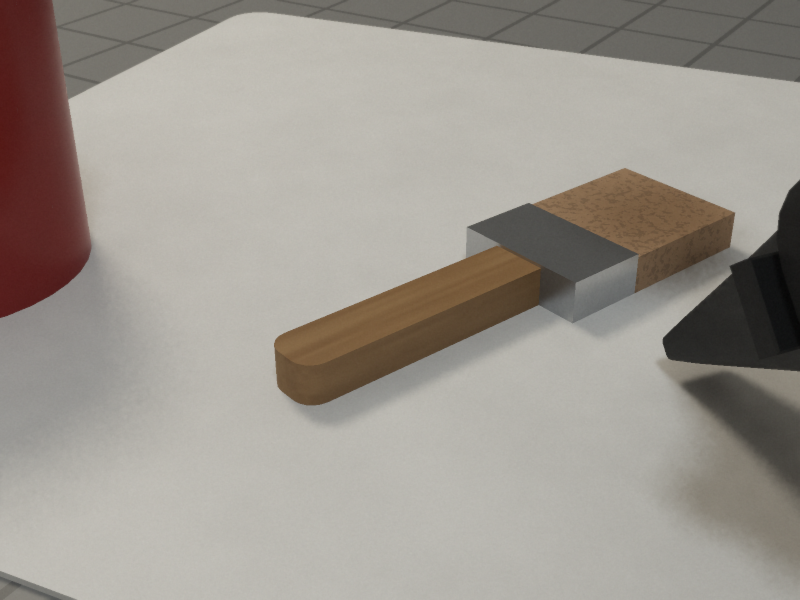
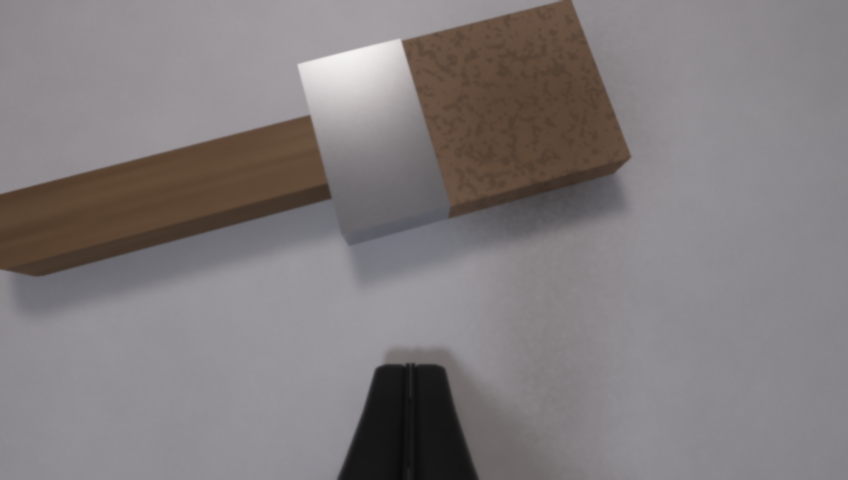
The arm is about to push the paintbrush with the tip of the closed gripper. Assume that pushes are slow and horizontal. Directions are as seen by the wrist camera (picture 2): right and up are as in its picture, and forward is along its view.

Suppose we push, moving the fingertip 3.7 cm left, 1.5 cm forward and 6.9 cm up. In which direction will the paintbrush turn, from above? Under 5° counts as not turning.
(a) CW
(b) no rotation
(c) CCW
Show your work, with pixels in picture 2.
The push goes from (410, 370) to (266, 84).
In picture 2, it goes mostly up.
The center of mass is at (352, 149).
The push's line passes left of the center of mass.
Pushing up, left of the center of mass, turns it clockwise.
Answer: a

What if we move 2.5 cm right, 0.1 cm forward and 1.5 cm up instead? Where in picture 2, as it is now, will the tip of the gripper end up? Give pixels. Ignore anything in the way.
(519, 304)

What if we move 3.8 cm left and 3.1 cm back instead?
(181, 414)

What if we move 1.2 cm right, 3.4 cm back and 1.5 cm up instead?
(475, 327)

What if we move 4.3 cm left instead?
(222, 370)
